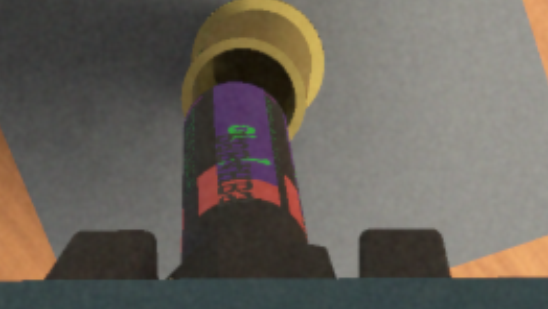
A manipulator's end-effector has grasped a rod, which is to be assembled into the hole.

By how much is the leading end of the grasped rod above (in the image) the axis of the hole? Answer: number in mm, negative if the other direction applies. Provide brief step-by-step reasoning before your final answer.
Tip at (235, 132), hole at (243, 99)
Gap along the axis ≈ 16.3 mm
Pushed straight in, it lands at (244, 108)
Its miss has a component of 8.9 px down in the image
Scale that way ≈ 7.05 px/mm
Offset = 8.9 / 7.05 = 1.3 mm
Final answer: -1.3
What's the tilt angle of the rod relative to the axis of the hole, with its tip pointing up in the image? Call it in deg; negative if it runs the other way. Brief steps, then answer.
Tip at (235, 132)
30 mm back along its center line: (242, 220)
If it were straight, that would be at (215, 186)
The difference has a component of 35.0 px down in the image
At about 8.77 px/mm, that's 35.0 / 8.77 = 4.0 mm
Its tail end leans asin(4.0 / 30) = 8° that way, so its tip points up in the image
Final answer: 8
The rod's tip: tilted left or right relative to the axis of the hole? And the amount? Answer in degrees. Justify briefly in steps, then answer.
Tip at (235, 132)
30 mm back along its center line: (242, 220)
If it were straight, that would be at (215, 186)
The difference has a component of 26.4 px right
At about 9.08 px/mm, that's 26.4 / 9.08 = 2.9 mm
Its tail end leans asin(2.9 / 30) = 6° that way, so its tip points left
Final answer: Left, 6°
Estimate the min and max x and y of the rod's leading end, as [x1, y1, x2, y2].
[183, 82, 287, 180]
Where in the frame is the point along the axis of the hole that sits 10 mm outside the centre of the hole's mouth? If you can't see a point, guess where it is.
(238, 113)
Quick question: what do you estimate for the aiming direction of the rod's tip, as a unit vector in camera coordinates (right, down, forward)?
[-0.12, -0.39, 0.91]
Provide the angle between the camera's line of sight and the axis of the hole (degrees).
11°
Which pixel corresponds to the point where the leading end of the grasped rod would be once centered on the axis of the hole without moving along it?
(234, 122)
